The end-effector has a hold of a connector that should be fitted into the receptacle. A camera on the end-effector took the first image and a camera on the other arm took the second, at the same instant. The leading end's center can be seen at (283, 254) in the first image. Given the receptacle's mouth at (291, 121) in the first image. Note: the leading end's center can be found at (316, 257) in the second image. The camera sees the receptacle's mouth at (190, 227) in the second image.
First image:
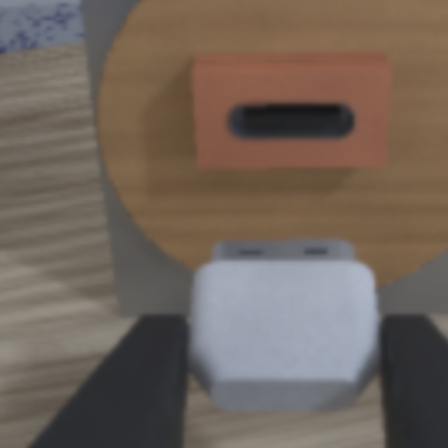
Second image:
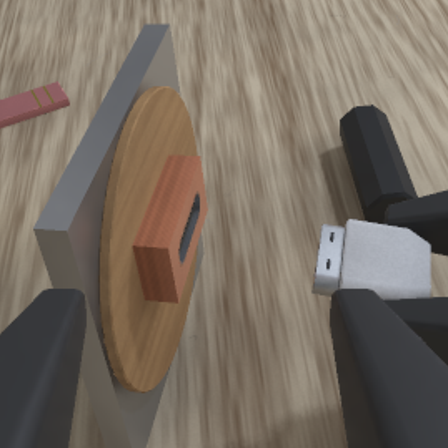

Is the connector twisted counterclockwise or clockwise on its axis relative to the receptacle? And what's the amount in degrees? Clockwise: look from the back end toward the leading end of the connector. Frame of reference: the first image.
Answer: Clockwise, 0.7 degrees
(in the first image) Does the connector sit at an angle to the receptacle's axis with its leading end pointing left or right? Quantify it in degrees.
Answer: Left, 0.2 degrees
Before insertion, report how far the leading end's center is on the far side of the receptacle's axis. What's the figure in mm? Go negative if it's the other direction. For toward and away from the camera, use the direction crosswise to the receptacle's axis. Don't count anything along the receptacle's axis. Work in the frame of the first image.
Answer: 6.3
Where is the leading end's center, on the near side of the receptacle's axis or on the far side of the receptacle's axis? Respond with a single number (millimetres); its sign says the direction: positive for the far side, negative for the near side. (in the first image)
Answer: 6.3
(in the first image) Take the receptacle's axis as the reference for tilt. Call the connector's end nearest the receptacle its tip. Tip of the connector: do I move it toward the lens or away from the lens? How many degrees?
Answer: Away from the lens, 8.0°
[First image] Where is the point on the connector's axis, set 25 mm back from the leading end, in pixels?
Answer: (284, 372)
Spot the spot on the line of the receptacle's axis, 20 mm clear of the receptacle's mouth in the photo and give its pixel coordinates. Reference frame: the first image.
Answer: (292, 174)
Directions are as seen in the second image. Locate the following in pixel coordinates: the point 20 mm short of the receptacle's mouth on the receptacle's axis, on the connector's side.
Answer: (261, 232)
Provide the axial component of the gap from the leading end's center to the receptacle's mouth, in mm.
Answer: 34.9 mm
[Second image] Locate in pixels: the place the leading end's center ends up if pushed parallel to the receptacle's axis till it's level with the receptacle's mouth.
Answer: (191, 247)
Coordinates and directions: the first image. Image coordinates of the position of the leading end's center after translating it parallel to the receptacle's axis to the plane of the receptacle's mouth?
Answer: (283, 149)
